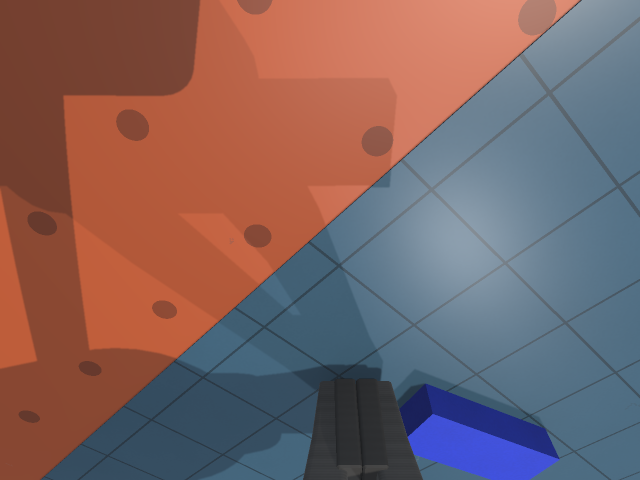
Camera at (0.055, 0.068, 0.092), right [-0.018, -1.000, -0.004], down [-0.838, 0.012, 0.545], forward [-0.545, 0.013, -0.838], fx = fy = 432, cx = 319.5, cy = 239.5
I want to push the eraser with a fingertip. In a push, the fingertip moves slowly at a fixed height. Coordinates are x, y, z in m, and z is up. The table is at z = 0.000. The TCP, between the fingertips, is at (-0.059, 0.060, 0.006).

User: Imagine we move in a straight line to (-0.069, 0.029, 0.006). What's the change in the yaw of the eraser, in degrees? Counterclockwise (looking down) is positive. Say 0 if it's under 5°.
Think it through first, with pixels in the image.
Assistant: The push goes from (354, 396) to (450, 415).
In the image, it goes mostly right.
The center of mass is at (473, 438).
The push's line passes above the center of mass.
Pushing right, above the center of mass, turns it clockwise.
Answer: -13
